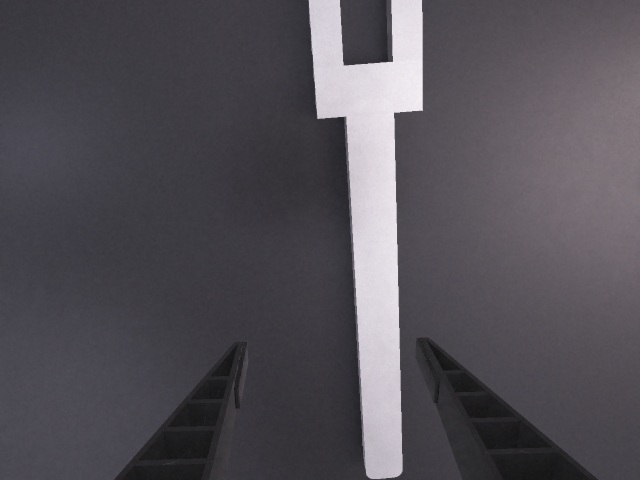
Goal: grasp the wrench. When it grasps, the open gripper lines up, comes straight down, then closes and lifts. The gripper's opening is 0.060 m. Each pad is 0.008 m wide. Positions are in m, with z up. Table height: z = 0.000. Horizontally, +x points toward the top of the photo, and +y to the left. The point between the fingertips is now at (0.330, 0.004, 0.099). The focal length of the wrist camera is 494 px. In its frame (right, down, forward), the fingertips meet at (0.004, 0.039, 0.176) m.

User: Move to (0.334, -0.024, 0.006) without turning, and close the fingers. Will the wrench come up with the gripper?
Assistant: Yes

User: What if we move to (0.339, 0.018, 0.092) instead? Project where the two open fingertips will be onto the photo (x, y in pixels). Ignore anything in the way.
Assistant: (209, 321) and (375, 318)

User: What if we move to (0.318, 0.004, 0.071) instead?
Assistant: (255, 340) and (398, 337)

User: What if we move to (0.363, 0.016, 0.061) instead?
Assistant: (224, 231) and (372, 229)

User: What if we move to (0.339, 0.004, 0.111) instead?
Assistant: (242, 349) and (425, 344)
